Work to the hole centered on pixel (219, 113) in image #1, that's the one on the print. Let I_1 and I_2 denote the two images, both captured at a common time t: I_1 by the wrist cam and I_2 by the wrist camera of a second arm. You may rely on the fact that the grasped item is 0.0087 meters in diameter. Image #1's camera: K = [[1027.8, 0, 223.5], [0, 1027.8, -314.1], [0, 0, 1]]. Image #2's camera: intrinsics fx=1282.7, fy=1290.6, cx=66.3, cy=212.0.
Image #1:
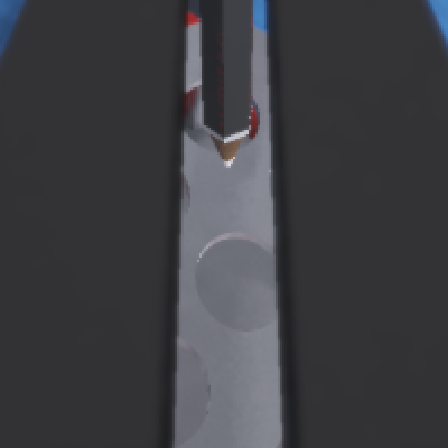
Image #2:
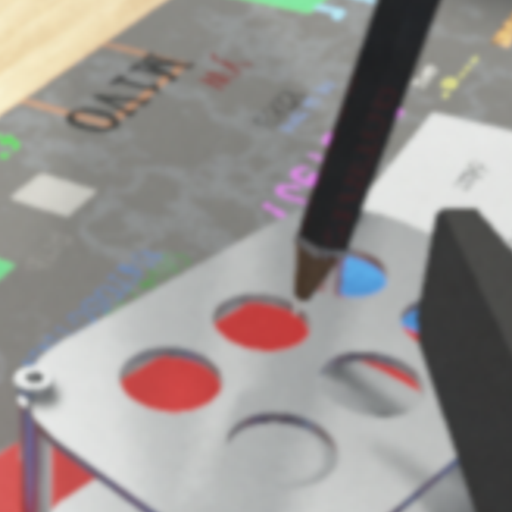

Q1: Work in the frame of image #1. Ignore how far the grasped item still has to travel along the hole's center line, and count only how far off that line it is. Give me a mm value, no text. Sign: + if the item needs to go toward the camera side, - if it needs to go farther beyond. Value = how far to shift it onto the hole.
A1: -17
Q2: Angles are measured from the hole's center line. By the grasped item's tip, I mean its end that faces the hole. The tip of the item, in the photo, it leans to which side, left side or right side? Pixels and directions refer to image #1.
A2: right
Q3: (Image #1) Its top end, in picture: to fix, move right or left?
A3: right
